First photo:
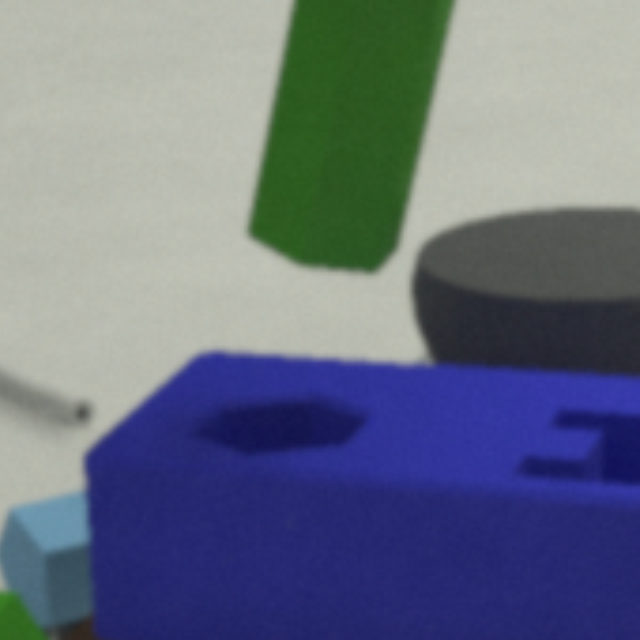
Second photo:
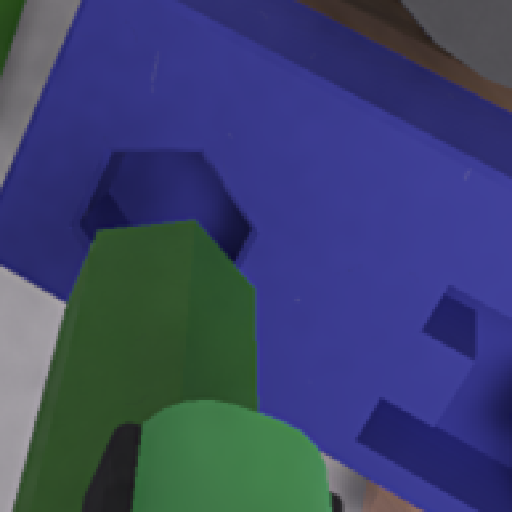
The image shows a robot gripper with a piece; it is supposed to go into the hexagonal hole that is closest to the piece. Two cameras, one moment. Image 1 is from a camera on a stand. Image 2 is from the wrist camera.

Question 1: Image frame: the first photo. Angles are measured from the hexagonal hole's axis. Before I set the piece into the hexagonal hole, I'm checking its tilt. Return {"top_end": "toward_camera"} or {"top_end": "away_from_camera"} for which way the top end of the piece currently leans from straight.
{"top_end": "toward_camera"}
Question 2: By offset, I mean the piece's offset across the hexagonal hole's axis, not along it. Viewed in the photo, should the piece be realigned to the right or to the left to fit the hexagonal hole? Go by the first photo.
Left
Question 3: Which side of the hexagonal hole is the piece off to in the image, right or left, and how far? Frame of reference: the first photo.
Right, 6.8 mm
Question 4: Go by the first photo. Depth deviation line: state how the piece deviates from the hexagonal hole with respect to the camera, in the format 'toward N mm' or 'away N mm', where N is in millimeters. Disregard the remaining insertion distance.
away 4.4 mm
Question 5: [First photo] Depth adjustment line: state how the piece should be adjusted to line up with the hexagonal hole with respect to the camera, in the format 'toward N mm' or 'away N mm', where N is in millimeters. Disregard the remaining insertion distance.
toward 4.4 mm
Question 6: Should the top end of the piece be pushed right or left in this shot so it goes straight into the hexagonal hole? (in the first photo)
Left.
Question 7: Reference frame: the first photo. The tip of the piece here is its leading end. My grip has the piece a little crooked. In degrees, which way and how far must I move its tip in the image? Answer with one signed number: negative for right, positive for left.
-13.4°
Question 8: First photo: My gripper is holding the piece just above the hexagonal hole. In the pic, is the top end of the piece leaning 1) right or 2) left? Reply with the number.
1
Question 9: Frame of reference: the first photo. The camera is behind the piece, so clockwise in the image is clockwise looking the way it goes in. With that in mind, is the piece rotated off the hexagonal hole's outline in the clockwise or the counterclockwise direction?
It's rotated off in the counterclockwise direction.
